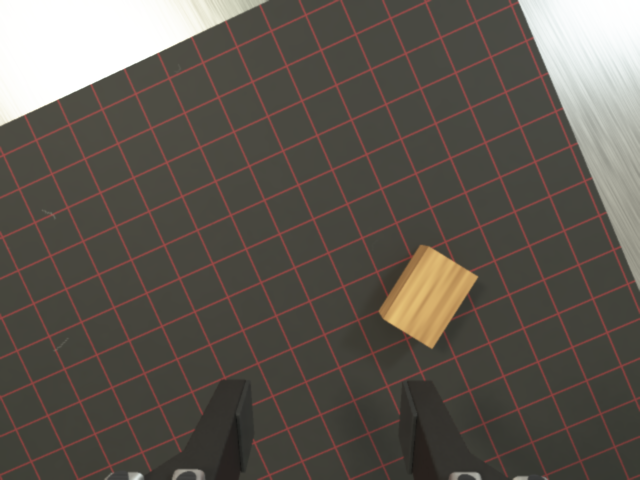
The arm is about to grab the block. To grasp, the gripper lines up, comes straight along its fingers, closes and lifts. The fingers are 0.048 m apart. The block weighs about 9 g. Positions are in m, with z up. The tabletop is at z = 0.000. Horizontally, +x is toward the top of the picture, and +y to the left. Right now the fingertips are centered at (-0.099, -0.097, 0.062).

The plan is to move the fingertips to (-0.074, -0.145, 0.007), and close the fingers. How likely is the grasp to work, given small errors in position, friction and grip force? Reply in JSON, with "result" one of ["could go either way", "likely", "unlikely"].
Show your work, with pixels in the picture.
Open fingertips: (375, 297) and (476, 297)
Their height above the table: 0.007 m
Way in: clear.
The fingers overlap it by 0.011 m from their tips.
Width at the pads: 0.041 m
Once gripped, the pads press on it head-on.
Weight: about 9 g
Center of mass: (425, 294)
The pads can hold that.
Answer: {"result": "likely"}
